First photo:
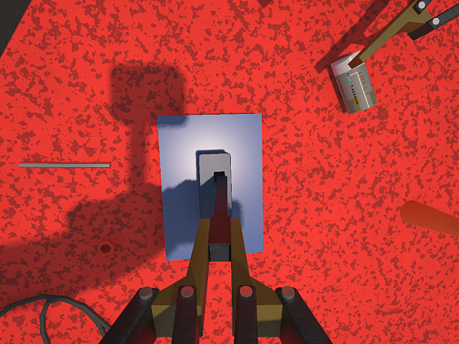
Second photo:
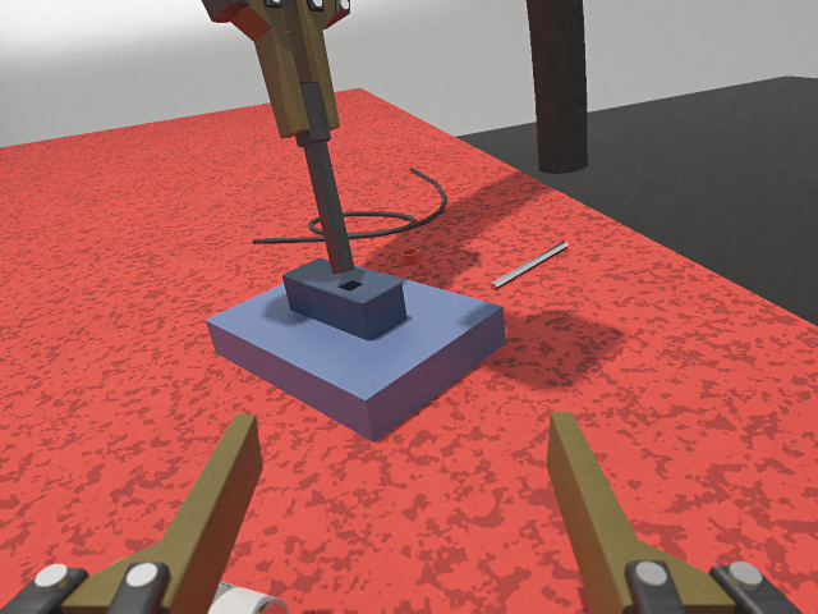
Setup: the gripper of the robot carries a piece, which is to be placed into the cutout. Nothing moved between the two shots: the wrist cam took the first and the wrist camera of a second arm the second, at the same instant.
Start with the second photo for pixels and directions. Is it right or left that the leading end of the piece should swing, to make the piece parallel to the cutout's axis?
left
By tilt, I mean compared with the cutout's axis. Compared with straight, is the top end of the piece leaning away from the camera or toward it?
Away
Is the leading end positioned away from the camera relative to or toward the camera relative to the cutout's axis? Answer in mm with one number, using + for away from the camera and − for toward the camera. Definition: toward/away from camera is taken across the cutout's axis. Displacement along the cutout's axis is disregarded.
+1
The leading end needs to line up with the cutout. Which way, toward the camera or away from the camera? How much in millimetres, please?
toward, 1 mm
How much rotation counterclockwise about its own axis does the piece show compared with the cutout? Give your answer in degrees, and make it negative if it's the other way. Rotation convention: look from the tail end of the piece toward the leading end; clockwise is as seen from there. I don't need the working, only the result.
+0.3
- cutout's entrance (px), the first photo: (219, 177)
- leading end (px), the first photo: (222, 180)
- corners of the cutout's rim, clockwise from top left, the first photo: (213, 172), (224, 171), (224, 182), (214, 182)
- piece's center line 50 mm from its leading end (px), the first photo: (220, 215)
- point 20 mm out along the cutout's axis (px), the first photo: (222, 181)
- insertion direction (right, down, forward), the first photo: [-0.14, -0.13, 0.98]
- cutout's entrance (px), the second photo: (350, 285)
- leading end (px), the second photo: (343, 271)
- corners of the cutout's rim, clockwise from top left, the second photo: (337, 287), (351, 280), (363, 283), (349, 291)
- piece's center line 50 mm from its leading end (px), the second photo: (319, 162)
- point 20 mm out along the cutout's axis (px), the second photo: (343, 245)
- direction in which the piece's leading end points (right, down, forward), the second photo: [0.20, 0.97, 0.16]
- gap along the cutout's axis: 7 mm
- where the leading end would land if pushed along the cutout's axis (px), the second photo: (346, 285)
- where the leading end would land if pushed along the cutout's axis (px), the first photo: (221, 179)
